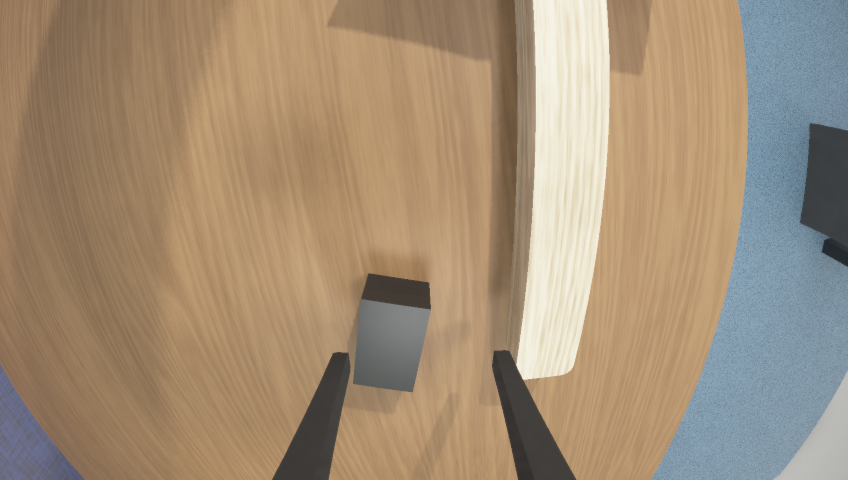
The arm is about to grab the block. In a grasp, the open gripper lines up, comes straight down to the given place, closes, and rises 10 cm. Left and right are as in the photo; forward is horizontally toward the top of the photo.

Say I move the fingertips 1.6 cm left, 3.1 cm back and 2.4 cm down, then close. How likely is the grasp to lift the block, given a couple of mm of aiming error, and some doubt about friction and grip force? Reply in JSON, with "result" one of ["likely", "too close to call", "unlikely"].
{"result": "unlikely"}

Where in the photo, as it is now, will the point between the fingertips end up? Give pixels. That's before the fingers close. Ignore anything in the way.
(385, 379)

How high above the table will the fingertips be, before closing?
0.3 cm
